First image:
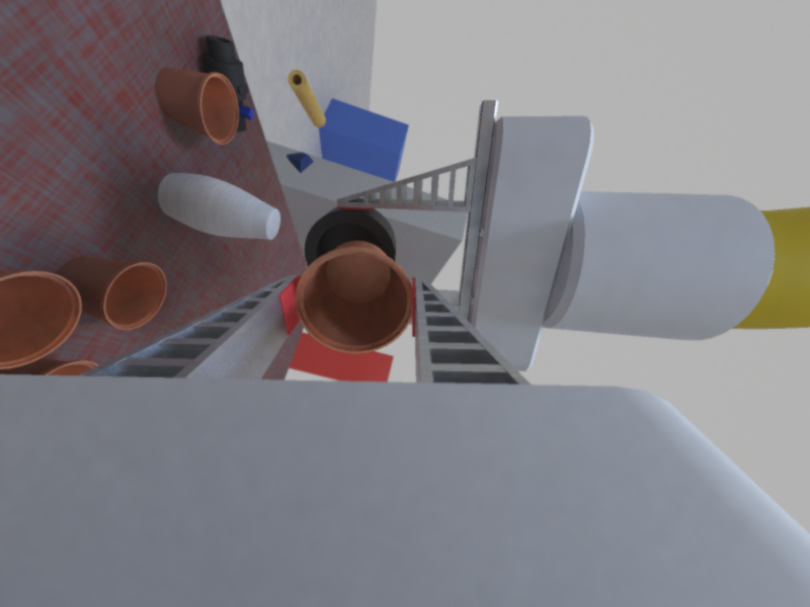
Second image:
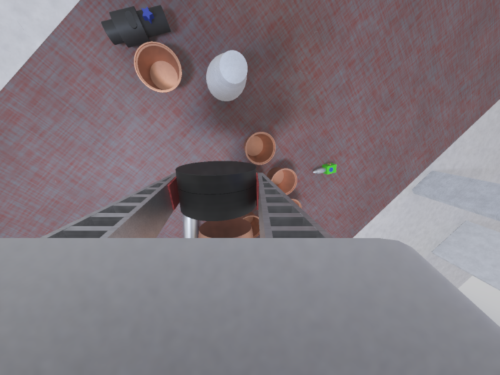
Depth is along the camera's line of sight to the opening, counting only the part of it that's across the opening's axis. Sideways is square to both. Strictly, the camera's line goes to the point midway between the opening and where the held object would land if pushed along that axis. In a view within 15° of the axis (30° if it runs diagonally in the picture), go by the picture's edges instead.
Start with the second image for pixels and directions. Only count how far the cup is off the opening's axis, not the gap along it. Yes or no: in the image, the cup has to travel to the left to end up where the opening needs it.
Yes
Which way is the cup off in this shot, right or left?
It's off to the right.
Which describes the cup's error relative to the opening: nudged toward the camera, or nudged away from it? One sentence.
It's nudged toward the camera.
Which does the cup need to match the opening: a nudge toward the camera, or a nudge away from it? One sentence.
It needs a nudge away from the camera.
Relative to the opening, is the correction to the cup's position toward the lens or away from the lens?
Away from the lens
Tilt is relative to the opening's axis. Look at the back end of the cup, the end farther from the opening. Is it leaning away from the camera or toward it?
Toward it
